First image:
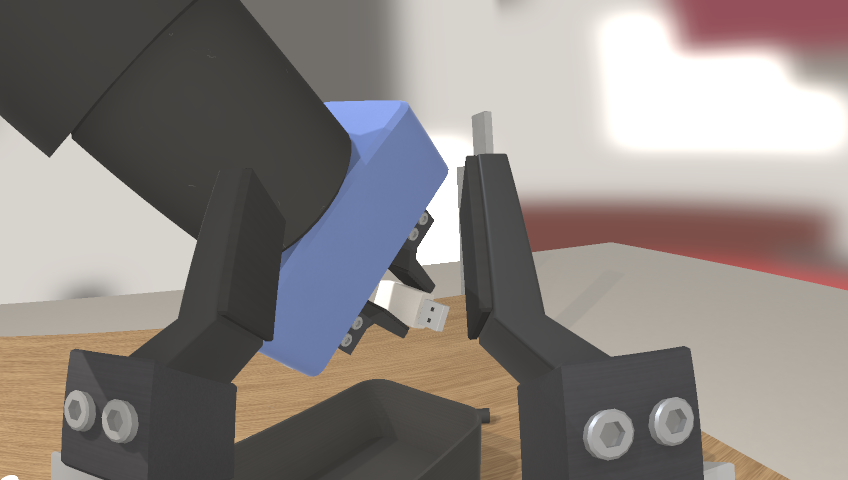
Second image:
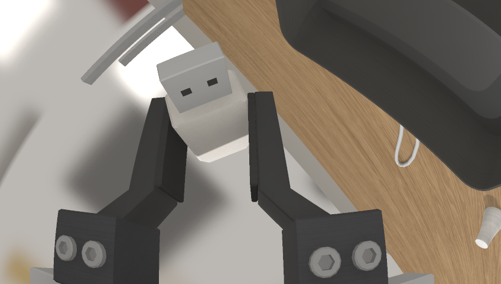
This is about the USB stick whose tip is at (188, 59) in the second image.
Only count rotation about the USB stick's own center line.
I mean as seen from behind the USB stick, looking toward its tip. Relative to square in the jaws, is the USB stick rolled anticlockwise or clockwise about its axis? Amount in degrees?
20° clockwise
